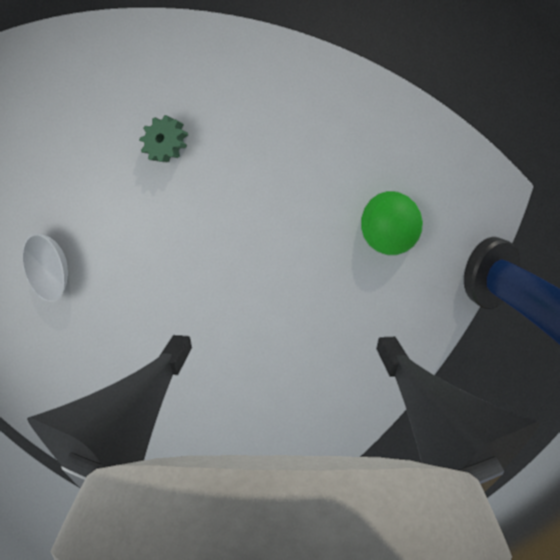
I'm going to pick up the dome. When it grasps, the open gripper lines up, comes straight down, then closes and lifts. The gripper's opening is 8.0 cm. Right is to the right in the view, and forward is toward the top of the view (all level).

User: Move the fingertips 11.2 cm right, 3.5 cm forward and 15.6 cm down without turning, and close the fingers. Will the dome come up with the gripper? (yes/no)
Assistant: yes

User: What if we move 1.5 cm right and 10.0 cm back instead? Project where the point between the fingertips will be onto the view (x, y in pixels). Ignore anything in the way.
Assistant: [305, 466]

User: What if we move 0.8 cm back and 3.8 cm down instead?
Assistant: [284, 318]

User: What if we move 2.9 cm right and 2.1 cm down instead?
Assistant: [343, 320]

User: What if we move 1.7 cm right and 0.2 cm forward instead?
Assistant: [324, 341]

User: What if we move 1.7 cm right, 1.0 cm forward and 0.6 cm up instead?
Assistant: [329, 332]

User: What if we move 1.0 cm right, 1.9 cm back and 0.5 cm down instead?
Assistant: [304, 372]

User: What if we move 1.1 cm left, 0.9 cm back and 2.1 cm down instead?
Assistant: [261, 336]

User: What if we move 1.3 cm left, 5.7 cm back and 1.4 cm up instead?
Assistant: [258, 449]
